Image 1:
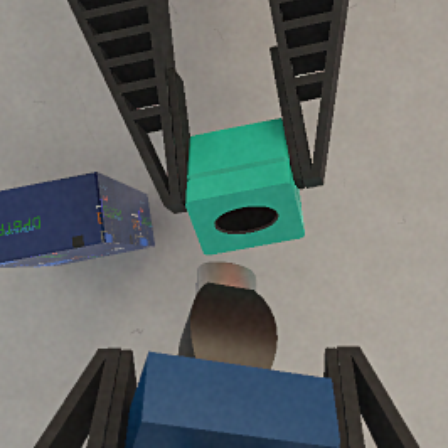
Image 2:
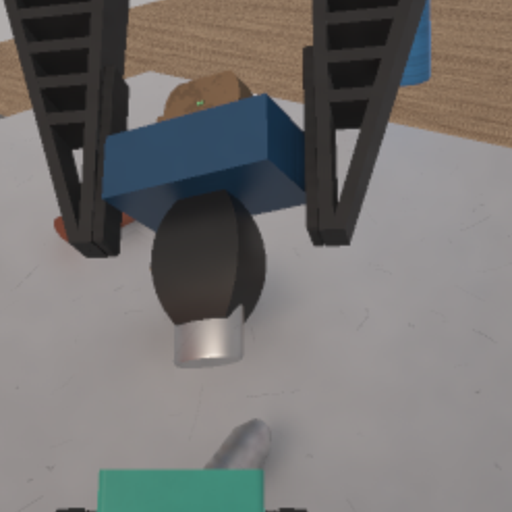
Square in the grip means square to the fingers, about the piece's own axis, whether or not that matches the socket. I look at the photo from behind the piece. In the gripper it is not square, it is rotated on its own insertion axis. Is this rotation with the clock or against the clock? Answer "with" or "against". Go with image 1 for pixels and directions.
with
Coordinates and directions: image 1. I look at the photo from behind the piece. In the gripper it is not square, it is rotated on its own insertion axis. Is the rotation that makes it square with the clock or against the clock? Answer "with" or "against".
against
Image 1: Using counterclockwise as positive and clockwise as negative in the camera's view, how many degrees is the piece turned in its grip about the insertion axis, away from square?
-16°
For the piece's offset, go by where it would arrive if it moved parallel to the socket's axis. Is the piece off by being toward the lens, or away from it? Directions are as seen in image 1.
Toward the lens, 2.4 mm.
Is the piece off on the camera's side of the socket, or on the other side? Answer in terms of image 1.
the camera's side
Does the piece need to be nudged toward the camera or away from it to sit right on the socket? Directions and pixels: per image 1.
Away from it
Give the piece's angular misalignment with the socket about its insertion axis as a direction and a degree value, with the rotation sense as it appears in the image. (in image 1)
clockwise 29 deg
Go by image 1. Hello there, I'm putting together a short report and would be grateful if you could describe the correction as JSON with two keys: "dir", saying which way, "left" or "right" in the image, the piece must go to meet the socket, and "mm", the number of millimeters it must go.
{"dir": "right", "mm": 4.3}
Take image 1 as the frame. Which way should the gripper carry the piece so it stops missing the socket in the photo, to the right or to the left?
It should carry it to the right.
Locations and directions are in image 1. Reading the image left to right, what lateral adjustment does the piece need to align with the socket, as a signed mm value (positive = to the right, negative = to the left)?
+4.3 mm
